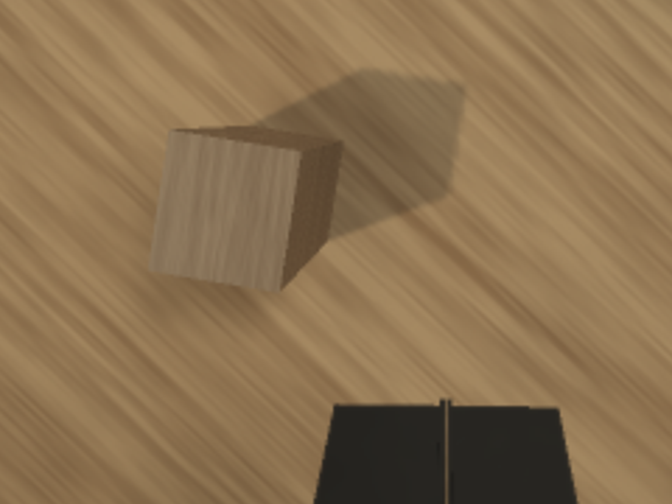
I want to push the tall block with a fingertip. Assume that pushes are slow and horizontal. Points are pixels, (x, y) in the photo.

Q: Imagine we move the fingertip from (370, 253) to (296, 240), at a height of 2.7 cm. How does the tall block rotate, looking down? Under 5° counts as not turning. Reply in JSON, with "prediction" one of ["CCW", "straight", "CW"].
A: {"prediction": "CW"}

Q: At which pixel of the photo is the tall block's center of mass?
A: (261, 195)

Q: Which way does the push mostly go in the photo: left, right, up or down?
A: left
